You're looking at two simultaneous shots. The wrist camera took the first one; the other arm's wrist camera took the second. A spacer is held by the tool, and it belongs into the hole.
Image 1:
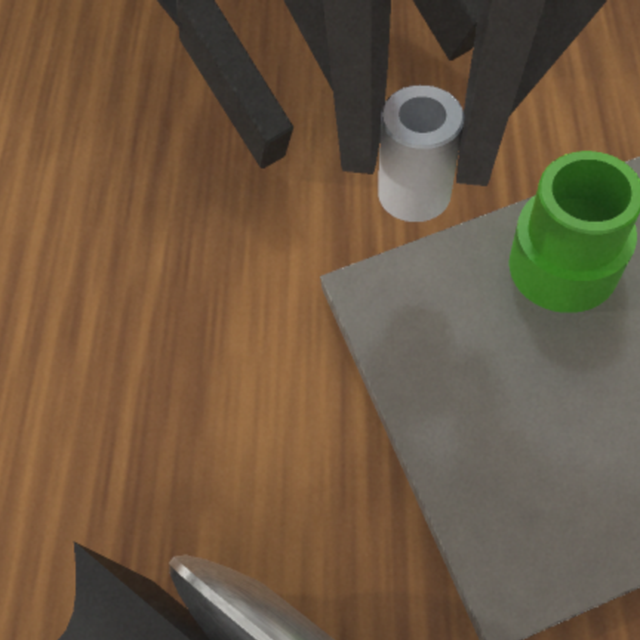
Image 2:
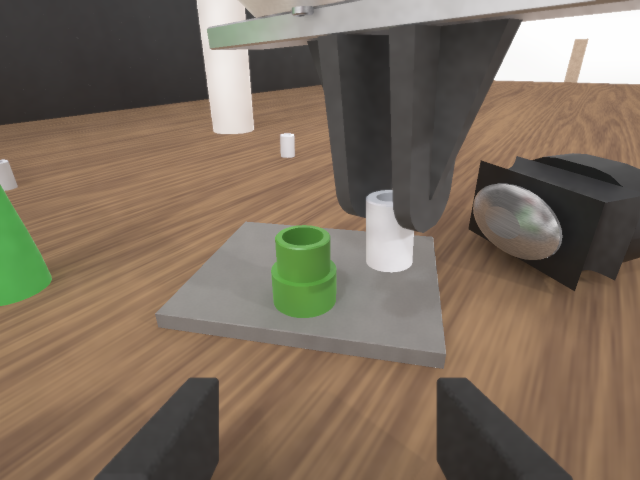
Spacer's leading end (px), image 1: x=414, y=192
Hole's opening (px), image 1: x=591, y=189
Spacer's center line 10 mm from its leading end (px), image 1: x=418, y=152
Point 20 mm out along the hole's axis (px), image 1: x=622, y=104
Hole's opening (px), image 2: x=302, y=235
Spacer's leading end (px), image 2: x=388, y=260
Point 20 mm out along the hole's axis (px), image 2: x=300, y=174
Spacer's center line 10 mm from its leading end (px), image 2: x=389, y=227
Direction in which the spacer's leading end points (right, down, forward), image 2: [0.05, 0.91, 0.42]
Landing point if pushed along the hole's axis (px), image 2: x=388, y=262
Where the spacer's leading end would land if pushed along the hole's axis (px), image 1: x=414, y=193
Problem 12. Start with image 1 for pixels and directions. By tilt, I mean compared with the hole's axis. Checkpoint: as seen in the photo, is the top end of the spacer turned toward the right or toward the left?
right
